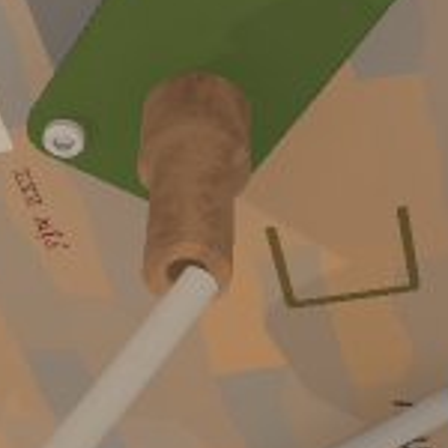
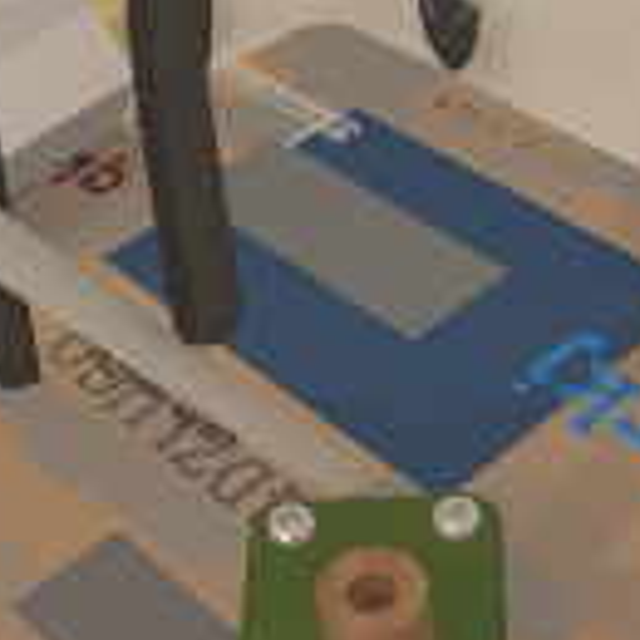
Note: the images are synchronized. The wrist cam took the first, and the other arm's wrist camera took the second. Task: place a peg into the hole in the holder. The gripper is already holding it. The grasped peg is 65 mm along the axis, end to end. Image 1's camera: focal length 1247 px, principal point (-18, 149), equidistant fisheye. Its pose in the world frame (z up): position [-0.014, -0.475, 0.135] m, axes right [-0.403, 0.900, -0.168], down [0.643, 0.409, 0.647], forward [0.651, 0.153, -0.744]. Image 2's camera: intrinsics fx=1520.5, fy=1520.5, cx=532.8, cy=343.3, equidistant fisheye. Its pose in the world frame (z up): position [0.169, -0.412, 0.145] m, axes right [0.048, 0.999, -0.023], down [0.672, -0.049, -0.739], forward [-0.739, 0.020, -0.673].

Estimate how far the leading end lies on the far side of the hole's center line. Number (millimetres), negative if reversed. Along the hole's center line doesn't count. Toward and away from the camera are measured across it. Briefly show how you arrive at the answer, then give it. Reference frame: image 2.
Image 2: leading end at (340, 473), hole at (371, 590)
Image 1: leading end at (201, 280), hole at (187, 274)
Let g be the gap along the axis, d the offset away from image 2's camera, and s the offset to the right in image 2
s ≈ -1.0 mm
In image 2 it looks 11.3 mm out along the axis: 0.63 g + 0.78 d = 11.3
In image 1 it looks 0.5 mm out along the axis: 0.72 g - 0.65 d + 0.23 s = 0.5
Solving: g = 8.1 mm, d = 7.9 mm
=> +7.9
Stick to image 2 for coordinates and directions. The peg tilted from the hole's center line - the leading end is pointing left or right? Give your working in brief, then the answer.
Leading end at (340, 473)
30 mm back along its center line: (159, 354)
If it were straight, that would be at (300, 219)
The difference has a component of 156.4 px left
At about 12.56 px/mm, that's 156.4 / 12.56 = 12.5 mm
Its tail end leans asin(12.5 / 30) = 25° that way, so its leading end points right
=> right
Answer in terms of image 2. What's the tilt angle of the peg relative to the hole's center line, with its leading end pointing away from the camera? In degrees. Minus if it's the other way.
+19
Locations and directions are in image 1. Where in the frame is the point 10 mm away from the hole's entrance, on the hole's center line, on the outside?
(182, 339)
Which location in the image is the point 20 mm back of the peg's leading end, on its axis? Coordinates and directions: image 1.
(94, 415)
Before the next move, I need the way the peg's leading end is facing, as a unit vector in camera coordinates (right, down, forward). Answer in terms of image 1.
[0.62, -0.64, 0.46]
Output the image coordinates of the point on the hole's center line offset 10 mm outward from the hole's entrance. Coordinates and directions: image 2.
(359, 520)
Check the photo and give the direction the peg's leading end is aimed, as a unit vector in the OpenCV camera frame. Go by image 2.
[0.37, 0.38, 0.85]
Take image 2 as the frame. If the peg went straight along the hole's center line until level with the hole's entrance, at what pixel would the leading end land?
(350, 530)
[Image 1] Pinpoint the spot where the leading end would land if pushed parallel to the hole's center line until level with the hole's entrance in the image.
(204, 228)
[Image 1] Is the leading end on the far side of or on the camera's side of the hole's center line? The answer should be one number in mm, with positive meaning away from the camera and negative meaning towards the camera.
-7.8
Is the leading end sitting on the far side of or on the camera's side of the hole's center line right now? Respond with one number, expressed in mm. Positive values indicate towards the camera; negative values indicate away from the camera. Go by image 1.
+7.8
